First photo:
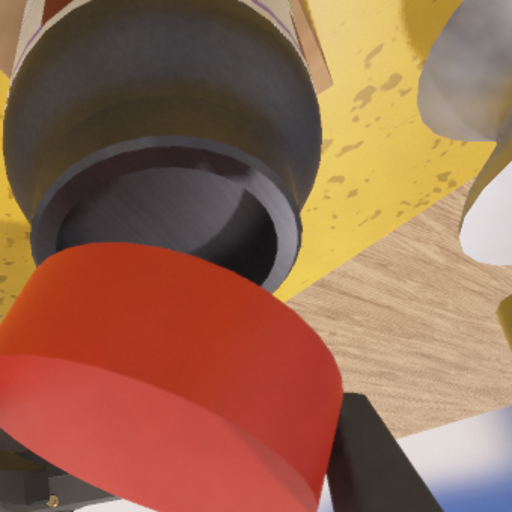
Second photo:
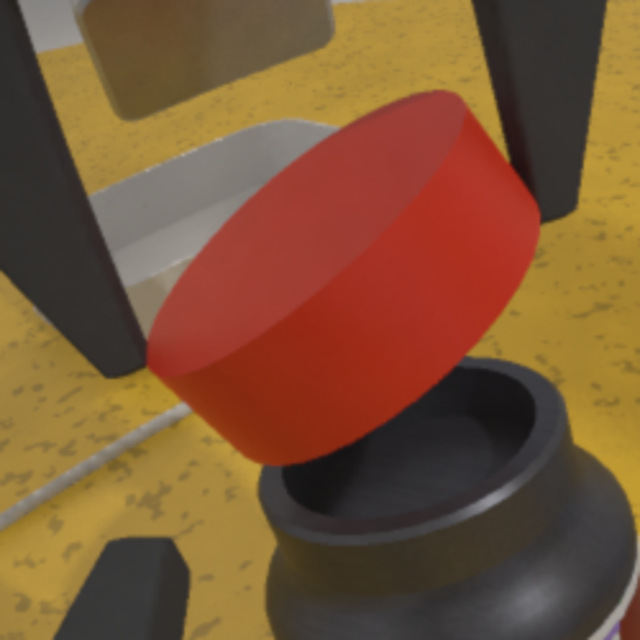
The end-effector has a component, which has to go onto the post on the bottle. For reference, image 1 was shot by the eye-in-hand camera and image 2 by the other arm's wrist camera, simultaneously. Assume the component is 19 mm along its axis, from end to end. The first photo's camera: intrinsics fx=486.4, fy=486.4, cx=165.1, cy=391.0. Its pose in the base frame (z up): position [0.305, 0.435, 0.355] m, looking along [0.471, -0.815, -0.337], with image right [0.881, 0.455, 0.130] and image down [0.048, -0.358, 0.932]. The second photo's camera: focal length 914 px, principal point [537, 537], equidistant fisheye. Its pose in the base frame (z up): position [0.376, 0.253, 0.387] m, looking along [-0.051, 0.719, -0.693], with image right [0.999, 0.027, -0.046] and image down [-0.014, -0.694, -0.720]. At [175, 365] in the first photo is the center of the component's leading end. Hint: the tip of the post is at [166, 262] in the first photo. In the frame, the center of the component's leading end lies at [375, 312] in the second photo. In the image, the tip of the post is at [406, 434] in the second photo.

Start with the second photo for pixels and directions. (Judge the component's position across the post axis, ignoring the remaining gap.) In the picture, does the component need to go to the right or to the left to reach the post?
It needs to go to the left.
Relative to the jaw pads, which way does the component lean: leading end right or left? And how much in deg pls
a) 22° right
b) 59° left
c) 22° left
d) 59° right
a
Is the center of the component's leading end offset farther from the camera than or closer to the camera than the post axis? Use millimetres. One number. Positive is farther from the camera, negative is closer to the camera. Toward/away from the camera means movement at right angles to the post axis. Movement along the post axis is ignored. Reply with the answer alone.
-1.6
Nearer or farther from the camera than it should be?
nearer
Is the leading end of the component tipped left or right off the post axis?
right
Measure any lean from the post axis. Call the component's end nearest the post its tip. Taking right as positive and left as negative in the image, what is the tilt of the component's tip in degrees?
22°
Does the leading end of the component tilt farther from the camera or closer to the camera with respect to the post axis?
farther
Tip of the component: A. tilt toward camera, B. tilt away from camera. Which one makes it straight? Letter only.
A
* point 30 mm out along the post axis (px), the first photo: [172, 400]
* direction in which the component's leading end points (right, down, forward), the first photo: [0.34, -0.83, 0.43]
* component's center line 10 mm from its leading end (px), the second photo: [333, 265]
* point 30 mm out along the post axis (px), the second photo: [352, 264]
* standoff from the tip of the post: 22.3 mm
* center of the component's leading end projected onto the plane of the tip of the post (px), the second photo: [414, 437]
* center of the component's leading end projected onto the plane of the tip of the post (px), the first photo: [171, 268]
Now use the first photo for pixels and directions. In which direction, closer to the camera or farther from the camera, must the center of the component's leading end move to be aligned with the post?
closer
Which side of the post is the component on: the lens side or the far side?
the far side
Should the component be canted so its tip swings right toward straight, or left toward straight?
Left
